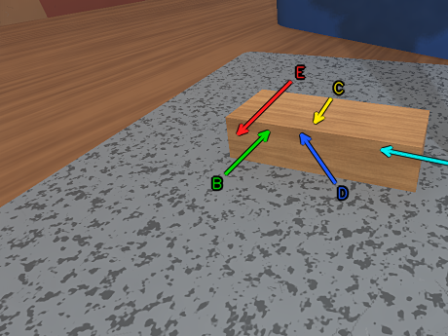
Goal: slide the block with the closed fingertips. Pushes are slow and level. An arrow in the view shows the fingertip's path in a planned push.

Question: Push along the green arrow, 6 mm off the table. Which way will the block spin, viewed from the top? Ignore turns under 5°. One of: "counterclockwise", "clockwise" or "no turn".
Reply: clockwise
